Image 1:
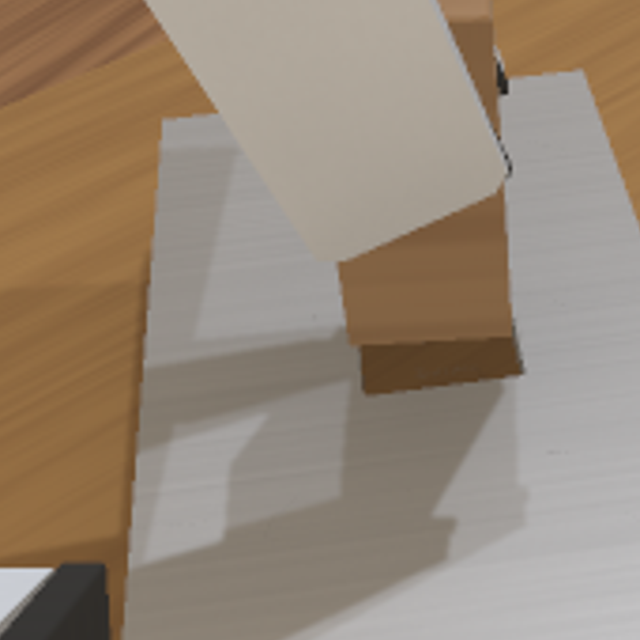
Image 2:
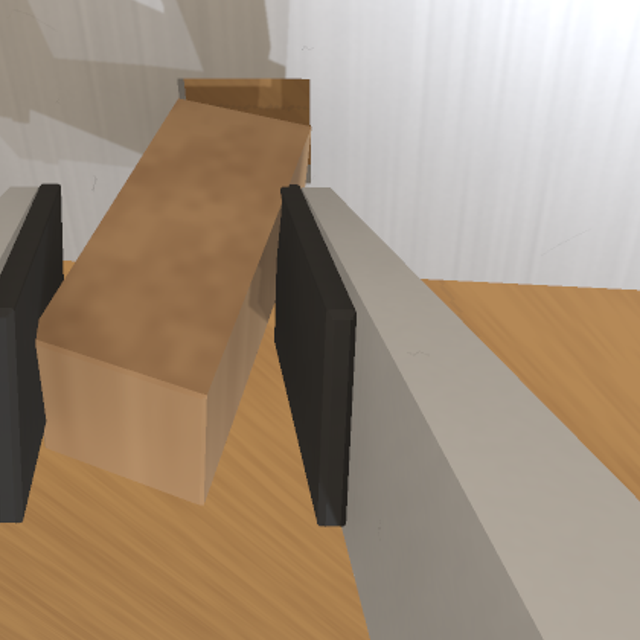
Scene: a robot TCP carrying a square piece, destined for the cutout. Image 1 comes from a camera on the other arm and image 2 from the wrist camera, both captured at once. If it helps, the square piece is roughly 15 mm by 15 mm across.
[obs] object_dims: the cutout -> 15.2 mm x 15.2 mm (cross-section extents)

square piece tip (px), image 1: (430, 287)
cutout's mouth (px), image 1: (437, 341)
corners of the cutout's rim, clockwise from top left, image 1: (354, 310), (506, 290), (525, 375), (362, 396)
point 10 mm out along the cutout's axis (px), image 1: (427, 251)
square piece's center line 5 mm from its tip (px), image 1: (426, 247)
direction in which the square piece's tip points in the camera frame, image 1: [0.02, 0.71, 0.70]
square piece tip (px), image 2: (241, 163)
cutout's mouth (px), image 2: (245, 132)
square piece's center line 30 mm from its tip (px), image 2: (141, 374)
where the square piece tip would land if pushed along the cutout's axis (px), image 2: (245, 132)
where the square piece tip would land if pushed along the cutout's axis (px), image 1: (437, 341)
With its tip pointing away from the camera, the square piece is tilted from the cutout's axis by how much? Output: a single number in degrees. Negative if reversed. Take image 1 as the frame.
+12
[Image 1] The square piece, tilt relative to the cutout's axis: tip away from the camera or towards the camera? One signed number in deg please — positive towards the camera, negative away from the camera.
-12
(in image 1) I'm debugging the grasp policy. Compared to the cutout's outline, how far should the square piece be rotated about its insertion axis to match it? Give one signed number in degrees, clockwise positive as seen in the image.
-6°
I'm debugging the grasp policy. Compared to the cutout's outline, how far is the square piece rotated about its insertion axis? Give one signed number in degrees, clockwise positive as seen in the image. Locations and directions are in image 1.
6°
